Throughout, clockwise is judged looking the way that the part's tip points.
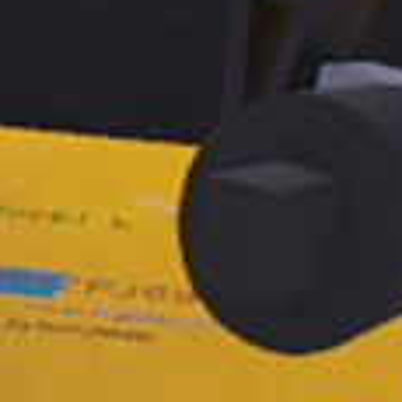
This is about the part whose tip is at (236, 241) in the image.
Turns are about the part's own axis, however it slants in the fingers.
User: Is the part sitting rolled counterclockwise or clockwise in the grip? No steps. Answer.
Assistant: clockwise

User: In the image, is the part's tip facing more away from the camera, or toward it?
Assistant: toward

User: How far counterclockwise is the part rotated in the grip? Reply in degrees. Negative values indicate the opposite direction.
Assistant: -6
